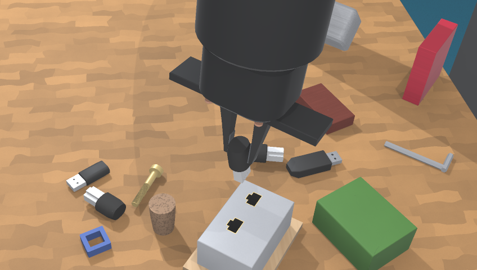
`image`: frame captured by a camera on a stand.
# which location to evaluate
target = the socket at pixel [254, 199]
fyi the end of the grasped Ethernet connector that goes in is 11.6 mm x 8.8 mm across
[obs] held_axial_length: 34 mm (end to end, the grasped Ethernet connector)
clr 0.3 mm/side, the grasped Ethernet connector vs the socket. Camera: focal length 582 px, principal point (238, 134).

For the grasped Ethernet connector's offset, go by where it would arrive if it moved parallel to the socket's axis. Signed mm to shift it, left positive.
-10.0 mm
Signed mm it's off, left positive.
10.0 mm
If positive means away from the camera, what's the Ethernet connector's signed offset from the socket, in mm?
-17.9 mm
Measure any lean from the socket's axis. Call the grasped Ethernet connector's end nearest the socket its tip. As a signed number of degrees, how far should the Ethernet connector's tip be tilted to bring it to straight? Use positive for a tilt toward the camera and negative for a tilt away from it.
+5°
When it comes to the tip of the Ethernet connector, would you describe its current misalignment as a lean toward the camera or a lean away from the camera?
Away
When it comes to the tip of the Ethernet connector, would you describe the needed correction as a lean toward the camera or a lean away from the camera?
Toward
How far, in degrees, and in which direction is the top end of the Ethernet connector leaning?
7° to the left
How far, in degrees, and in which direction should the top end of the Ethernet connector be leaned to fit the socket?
7° to the right
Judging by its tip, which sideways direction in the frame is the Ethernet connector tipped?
Right
